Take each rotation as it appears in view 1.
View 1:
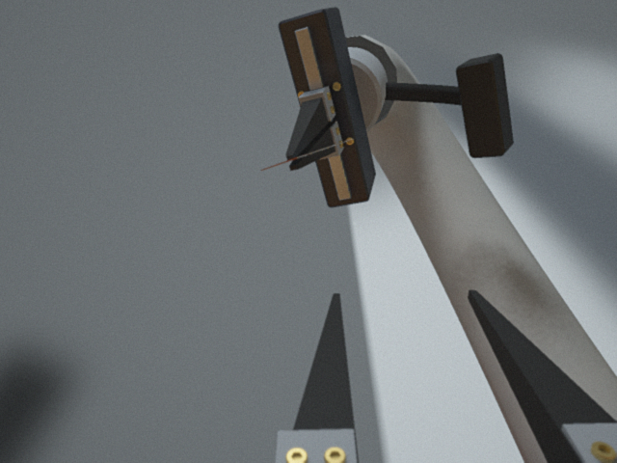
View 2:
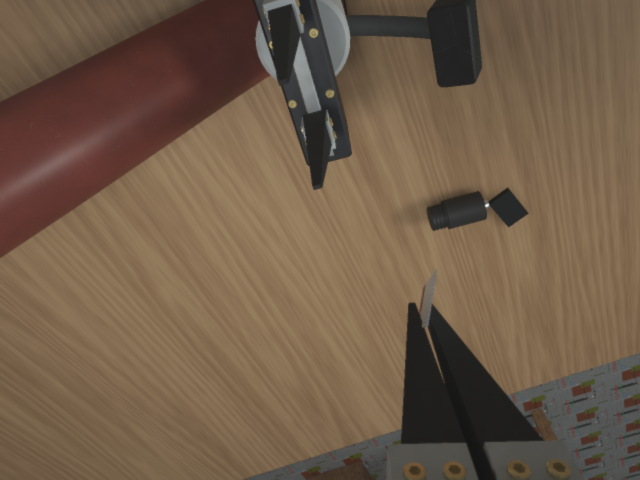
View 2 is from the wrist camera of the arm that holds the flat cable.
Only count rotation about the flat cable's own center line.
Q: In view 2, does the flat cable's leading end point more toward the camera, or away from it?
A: away

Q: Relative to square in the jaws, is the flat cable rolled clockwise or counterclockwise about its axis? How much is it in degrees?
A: 13° counterclockwise

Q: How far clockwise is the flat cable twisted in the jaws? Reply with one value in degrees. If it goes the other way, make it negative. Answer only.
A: -13
